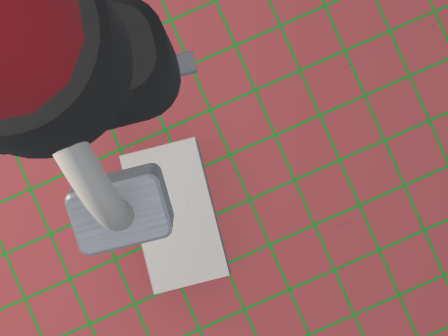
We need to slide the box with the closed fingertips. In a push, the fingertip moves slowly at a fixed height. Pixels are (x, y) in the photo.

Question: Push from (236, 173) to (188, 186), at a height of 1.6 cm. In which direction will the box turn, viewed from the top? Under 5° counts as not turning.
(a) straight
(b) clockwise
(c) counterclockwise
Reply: c
